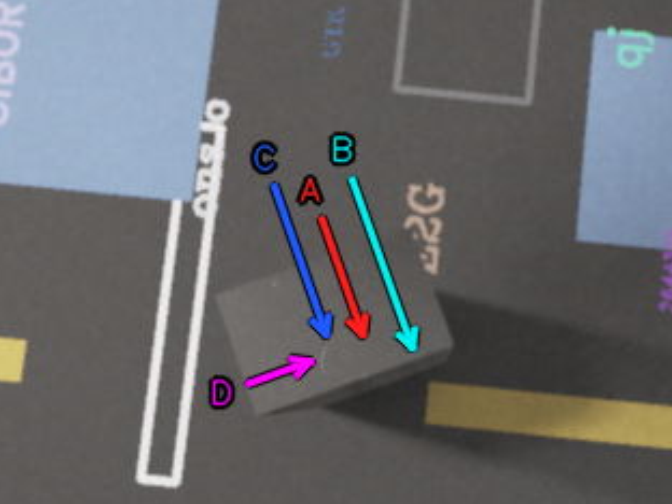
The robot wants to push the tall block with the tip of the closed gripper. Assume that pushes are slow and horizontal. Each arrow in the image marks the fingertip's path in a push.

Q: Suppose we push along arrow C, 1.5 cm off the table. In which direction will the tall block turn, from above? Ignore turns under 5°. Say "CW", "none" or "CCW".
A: CCW

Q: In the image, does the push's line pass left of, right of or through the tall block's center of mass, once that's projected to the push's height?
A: Left of it

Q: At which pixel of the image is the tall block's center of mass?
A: [355, 336]
